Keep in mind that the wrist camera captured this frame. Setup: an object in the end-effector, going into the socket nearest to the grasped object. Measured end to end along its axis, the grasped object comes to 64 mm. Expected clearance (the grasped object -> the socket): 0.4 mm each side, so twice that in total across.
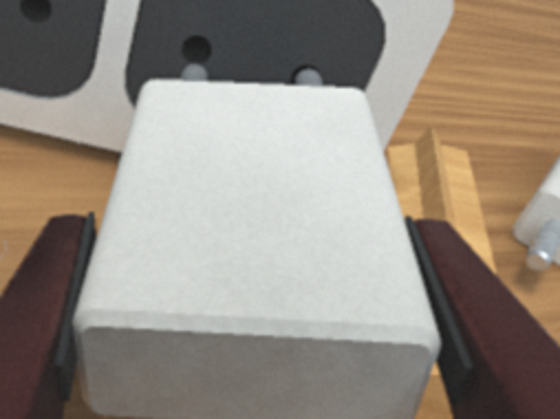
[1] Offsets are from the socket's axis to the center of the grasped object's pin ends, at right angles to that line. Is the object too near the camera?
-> No
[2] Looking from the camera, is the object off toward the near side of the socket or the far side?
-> Far side
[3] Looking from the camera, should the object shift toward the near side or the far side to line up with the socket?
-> Near side
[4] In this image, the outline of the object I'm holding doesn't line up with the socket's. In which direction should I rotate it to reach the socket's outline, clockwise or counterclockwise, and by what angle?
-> Clockwise, 14°.
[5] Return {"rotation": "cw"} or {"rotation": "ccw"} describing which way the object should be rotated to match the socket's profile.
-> {"rotation": "cw"}
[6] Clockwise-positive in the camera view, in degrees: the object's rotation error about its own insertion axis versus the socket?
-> -14°
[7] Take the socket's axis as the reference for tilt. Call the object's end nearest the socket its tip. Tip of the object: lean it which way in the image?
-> Left
